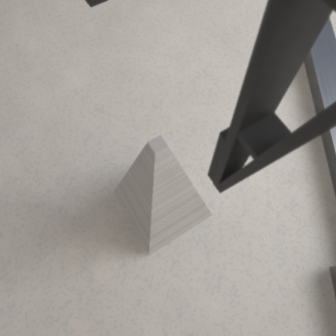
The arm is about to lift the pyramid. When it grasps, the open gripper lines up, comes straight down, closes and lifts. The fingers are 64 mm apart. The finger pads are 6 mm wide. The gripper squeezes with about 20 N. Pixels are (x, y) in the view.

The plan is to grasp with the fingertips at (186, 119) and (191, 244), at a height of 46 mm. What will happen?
It slips out as the fingers close.
